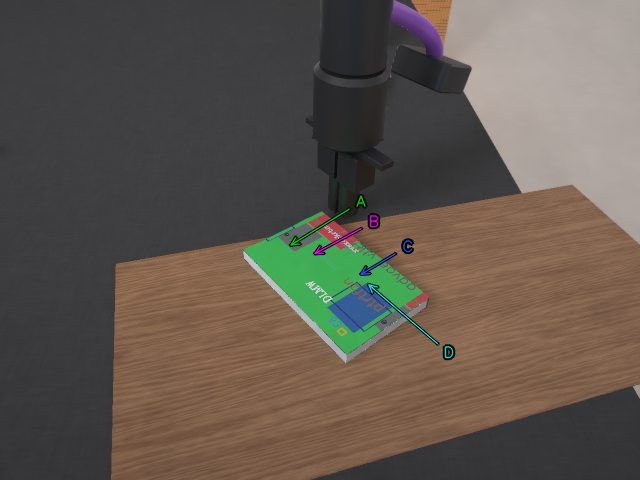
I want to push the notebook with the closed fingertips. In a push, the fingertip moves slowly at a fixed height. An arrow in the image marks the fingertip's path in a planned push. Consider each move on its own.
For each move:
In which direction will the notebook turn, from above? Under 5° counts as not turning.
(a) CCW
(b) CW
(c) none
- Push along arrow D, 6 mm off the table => a
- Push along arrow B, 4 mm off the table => a
